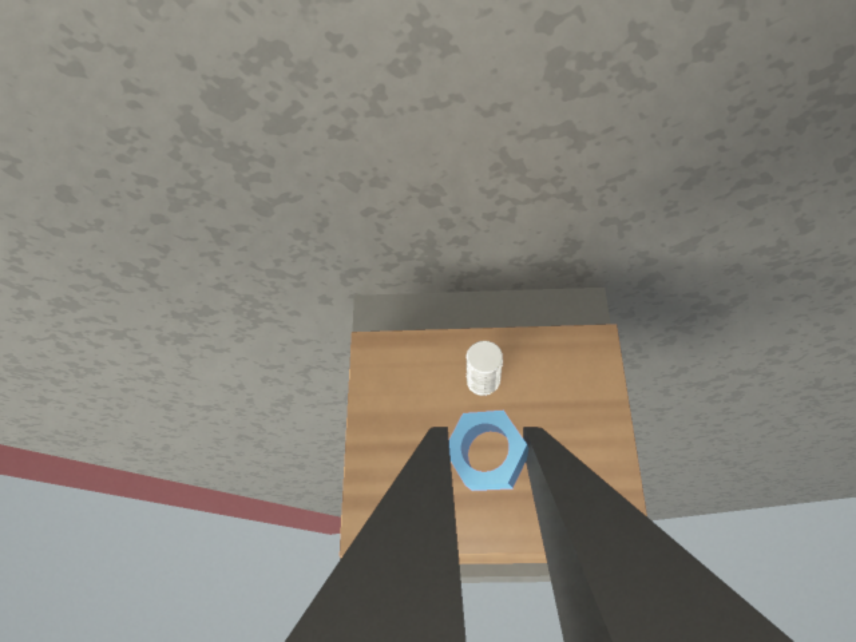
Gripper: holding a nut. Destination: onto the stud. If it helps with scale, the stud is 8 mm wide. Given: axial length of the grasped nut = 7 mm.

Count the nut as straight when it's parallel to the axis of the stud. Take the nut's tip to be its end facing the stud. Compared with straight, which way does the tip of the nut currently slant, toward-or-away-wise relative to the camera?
Away from the camera
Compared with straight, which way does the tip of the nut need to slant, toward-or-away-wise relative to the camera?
Toward the camera
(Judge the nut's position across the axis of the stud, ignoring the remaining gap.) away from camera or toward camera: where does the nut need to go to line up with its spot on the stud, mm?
away from camera, 24.0 mm
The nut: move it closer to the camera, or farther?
Farther
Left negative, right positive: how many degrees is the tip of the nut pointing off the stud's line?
10.8°
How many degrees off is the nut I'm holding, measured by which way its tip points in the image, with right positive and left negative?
10.8°
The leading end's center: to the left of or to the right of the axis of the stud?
Right
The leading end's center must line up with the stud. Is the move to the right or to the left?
Left
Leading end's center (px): (491, 454)
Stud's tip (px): (484, 356)
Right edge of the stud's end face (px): (502, 357)
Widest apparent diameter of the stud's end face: 36 px
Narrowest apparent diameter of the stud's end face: 32 px
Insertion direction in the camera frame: [0.05, 0.46, 0.89]
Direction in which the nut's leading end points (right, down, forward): [0.25, 0.37, 0.89]
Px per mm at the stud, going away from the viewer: 4.2
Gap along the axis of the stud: 9.4 mm
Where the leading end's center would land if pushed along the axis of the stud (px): (489, 467)
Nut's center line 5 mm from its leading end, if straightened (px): (491, 446)
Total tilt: 12.3 degrees
